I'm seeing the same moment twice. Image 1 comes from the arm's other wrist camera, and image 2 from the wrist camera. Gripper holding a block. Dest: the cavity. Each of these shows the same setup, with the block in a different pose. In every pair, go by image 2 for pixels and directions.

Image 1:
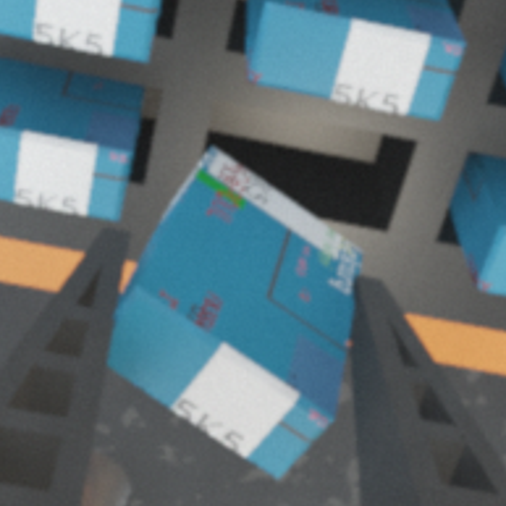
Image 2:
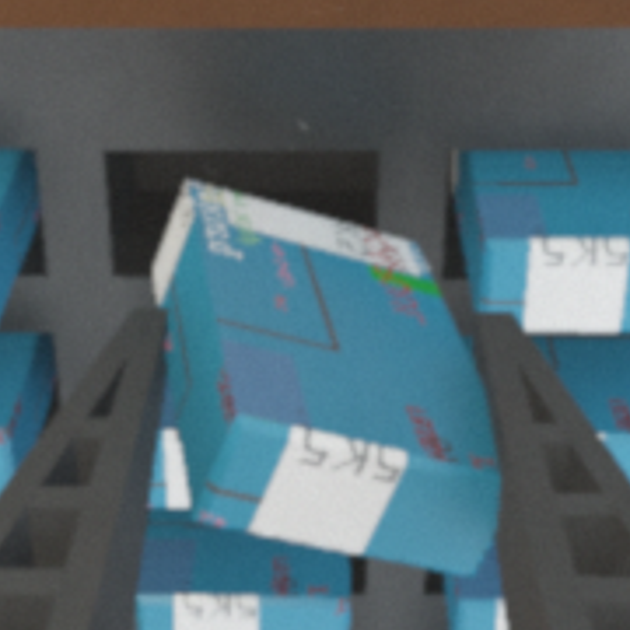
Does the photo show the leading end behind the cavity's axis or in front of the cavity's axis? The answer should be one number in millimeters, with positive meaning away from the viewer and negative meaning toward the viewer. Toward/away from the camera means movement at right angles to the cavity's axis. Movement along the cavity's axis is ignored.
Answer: -2.9

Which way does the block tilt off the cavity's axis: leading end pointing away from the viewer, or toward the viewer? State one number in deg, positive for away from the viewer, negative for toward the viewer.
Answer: -2

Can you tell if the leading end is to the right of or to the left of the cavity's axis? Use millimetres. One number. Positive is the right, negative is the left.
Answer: 4.6
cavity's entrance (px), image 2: (242, 215)
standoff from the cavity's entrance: 14.0 mm

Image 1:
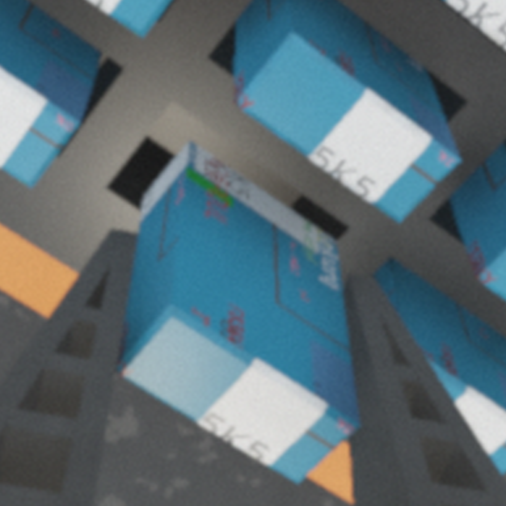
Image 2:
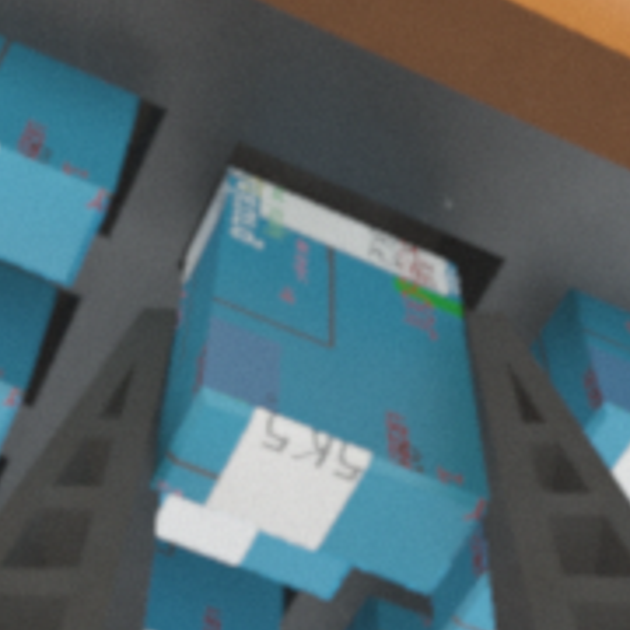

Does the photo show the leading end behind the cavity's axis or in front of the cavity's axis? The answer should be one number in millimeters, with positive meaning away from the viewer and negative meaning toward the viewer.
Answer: -0.9

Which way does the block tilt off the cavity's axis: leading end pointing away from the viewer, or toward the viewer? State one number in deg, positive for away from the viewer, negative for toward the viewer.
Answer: 0

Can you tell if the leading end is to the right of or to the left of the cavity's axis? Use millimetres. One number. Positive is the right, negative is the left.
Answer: -1.9
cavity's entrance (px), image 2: (340, 263)
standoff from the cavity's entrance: 0.2 mm

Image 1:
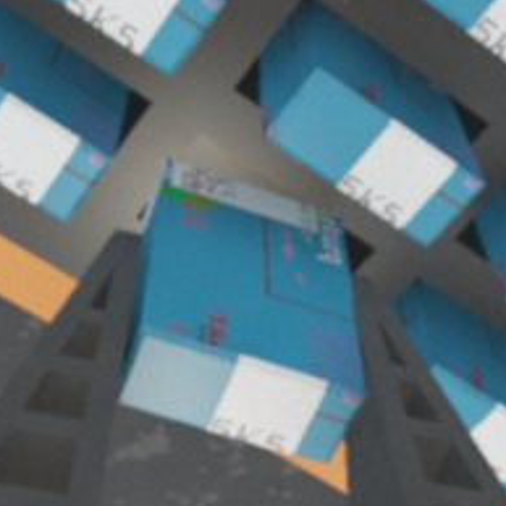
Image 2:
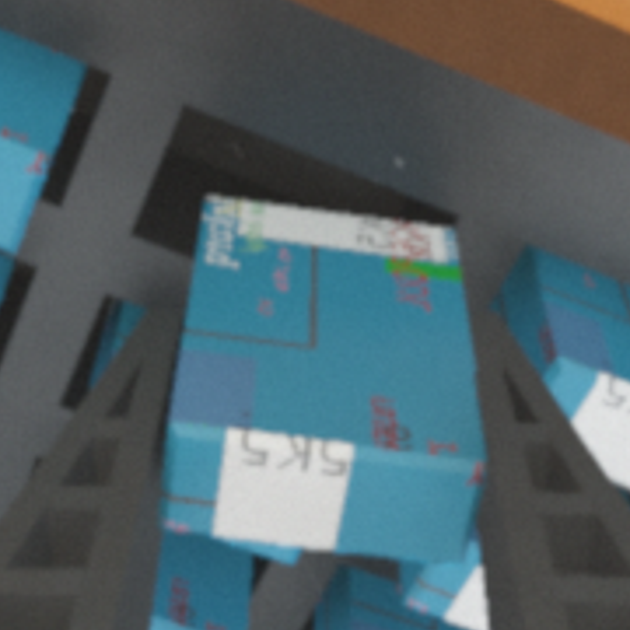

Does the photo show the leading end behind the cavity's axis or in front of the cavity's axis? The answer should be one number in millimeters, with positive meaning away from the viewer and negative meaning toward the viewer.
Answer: 2.6

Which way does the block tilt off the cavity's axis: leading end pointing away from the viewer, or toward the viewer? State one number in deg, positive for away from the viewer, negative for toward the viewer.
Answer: 0

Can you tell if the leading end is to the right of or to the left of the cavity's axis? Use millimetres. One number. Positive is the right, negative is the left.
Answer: 2.9
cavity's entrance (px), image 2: (293, 225)
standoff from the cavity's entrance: 1.3 mm

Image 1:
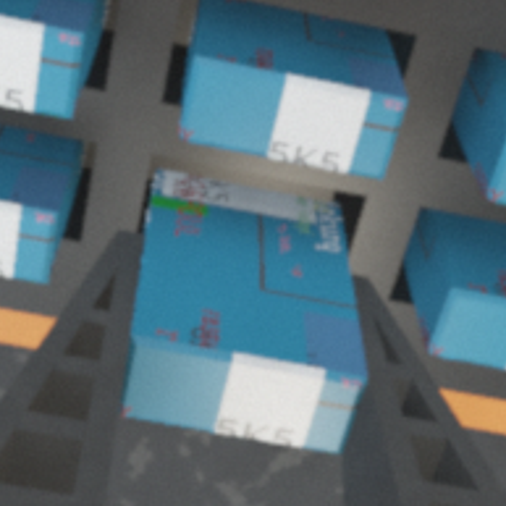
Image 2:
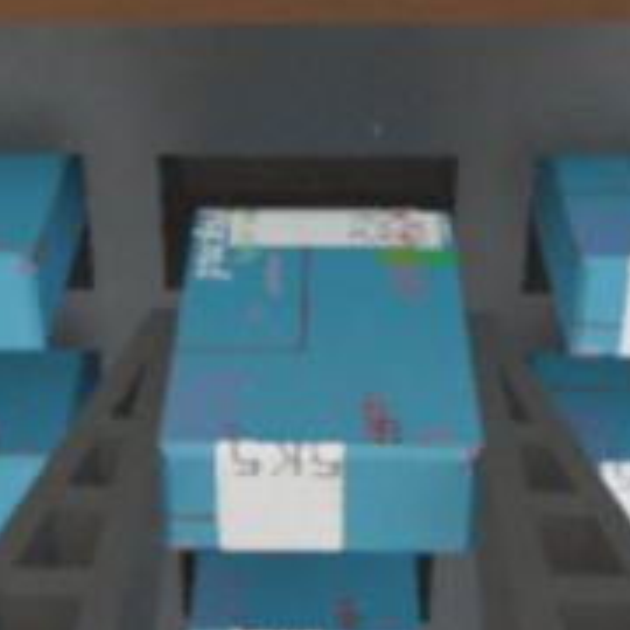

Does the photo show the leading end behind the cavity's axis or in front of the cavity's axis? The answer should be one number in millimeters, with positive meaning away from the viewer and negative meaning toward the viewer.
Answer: 2.0

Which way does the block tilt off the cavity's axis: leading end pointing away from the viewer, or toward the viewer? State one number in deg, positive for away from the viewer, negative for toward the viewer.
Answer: 0

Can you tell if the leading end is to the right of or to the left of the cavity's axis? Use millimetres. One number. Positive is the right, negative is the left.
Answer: 1.5
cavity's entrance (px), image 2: (307, 225)
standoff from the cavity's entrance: 2.3 mm

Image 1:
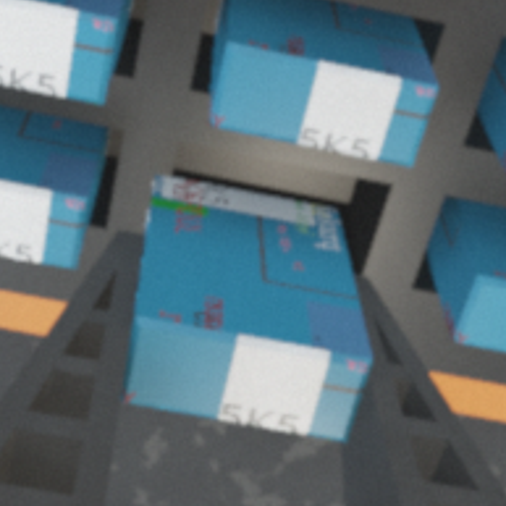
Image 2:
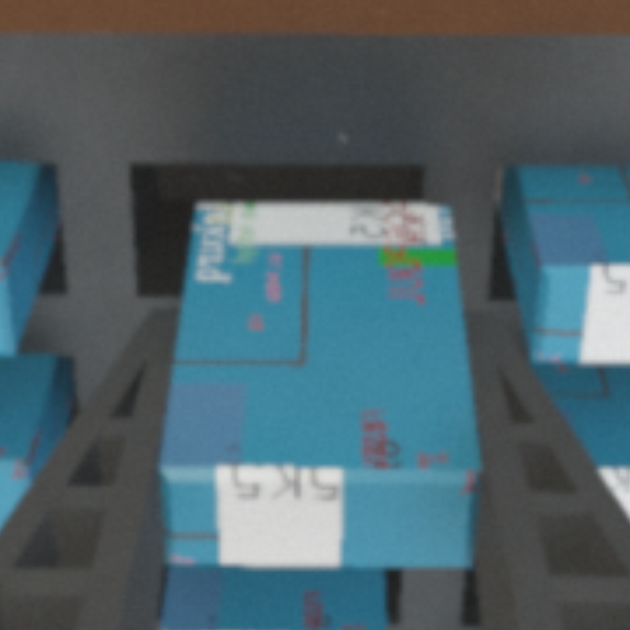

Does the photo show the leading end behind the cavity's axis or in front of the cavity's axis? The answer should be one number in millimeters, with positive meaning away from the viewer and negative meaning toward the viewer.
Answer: -0.8

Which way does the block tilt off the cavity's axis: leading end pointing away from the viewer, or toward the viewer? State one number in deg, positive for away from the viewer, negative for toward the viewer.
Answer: -5

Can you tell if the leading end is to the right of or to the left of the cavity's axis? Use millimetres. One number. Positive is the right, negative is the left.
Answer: 4.6
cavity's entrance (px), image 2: (276, 233)
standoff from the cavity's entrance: 4.1 mm
